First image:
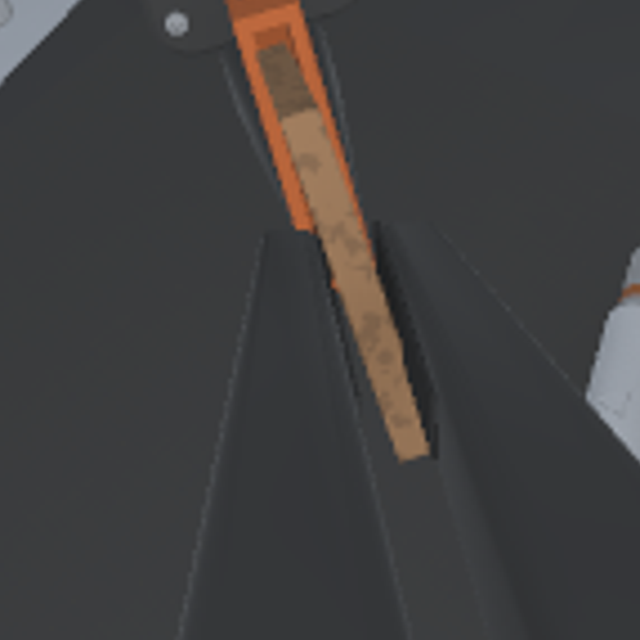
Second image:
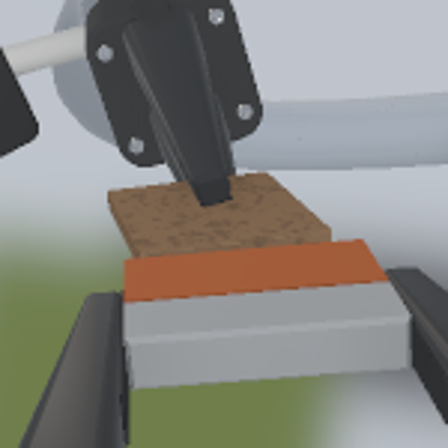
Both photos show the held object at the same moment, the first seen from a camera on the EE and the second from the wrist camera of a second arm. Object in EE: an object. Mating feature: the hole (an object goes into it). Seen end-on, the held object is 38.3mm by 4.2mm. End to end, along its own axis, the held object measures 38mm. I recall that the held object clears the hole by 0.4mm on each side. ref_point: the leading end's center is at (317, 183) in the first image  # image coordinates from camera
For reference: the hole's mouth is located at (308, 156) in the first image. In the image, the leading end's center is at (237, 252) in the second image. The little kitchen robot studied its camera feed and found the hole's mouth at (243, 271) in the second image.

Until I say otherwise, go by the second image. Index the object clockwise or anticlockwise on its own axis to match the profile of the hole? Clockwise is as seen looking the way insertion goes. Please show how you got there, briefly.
Across its leading end, its midline runs from (140, 264) to (332, 239)
Matched to the hole, that would run from (141, 268) to (331, 235)
So it's rolled about 2° anticlockwise
Answer: clockwise
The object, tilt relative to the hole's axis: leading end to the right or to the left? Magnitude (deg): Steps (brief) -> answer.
Leading end at (237, 252)
30 mm back along its center line: (196, 199)
If it were straight, that would be at (221, 194)
The difference has a component of 25.0 px to the left
At about 4.43 px/mm, that's 25.0 / 4.43 = 5.6 mm
Its back end leans asin(5.6 / 30) = 11° that way, so its leading end points to the right
Answer: right, 11°
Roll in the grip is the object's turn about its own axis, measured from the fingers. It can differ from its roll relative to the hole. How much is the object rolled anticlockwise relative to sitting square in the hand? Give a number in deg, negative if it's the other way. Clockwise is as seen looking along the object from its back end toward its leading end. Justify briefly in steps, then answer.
Across its leading end, its midline runs from (140, 264) to (332, 239)
Square in the fingers, that would run from (145, 287) to (328, 216)
So it's rolled about 15° anticlockwise
Answer: 15
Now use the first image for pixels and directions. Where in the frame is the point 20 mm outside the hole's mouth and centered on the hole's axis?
(332, 227)
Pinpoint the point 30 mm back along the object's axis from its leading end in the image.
(349, 261)
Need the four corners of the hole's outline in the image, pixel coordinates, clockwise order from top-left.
(252, 33), (288, 22), (361, 272), (327, 281)
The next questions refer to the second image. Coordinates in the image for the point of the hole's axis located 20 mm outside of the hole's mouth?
(230, 227)
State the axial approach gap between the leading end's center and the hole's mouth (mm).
8.2 mm
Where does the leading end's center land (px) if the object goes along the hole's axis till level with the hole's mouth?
(243, 271)
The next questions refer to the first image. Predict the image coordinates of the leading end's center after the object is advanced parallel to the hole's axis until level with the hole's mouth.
(308, 155)
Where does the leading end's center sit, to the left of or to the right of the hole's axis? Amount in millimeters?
0.0 mm
